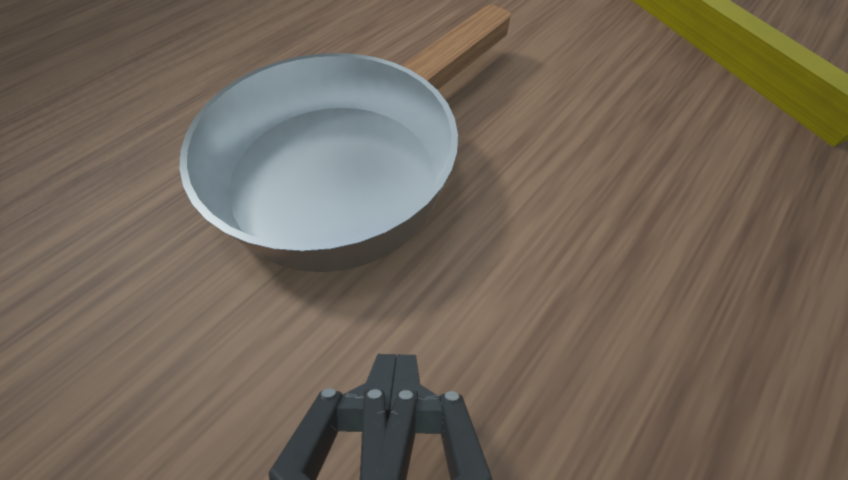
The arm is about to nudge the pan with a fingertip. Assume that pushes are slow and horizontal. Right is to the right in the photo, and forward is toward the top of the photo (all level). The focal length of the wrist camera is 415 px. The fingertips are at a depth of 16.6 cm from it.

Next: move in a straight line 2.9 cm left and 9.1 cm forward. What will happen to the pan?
It slides along with almost no turn.

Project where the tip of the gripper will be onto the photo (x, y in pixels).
[346, 187]

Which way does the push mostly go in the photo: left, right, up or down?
up
